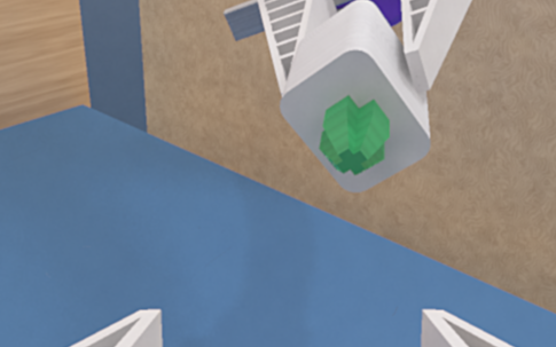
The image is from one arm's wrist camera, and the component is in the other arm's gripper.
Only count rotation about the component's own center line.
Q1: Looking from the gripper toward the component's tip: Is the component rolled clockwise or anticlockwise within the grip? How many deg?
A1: Clockwise, 17°
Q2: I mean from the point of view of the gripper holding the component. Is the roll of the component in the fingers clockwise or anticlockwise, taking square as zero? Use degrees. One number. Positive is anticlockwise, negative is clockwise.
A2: -17
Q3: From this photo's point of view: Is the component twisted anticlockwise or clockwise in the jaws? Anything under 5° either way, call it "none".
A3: Anticlockwise
